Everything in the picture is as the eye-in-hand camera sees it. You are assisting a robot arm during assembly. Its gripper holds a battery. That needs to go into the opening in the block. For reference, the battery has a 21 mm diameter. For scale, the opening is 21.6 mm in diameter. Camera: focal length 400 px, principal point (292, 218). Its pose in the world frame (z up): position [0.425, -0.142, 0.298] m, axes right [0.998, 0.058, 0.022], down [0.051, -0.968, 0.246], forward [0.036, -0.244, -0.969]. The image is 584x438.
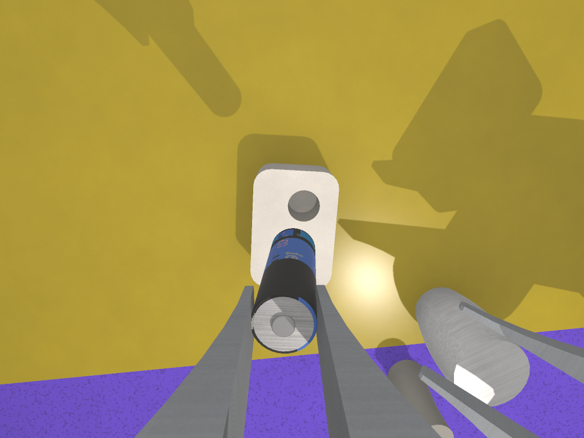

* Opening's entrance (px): (303, 206)
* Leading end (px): (293, 248)
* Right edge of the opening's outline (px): (319, 206)
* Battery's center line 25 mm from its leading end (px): (290, 268)
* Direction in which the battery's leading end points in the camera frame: [0.05, -0.26, 0.96]
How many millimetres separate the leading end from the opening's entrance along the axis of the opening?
Hard to tell from nearly end-on: roughly 62 to 90 mm. A look from the side would settle it.
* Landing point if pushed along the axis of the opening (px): (290, 210)
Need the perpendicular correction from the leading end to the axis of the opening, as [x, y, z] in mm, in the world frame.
[8.9, 3.8, 0.0]
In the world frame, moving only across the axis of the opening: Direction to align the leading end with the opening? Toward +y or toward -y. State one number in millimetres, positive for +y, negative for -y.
3.8
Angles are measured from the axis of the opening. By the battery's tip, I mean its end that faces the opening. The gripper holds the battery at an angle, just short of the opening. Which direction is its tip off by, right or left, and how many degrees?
Right, 4 degrees
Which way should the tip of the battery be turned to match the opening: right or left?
Left
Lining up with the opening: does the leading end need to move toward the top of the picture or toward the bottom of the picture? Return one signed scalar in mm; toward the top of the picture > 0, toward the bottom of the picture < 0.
3.3
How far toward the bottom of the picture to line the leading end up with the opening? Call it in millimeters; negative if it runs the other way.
-3.3
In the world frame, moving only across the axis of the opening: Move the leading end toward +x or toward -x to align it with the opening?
+x
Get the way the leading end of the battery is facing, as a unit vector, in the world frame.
[0.07, 0.02, -1.00]
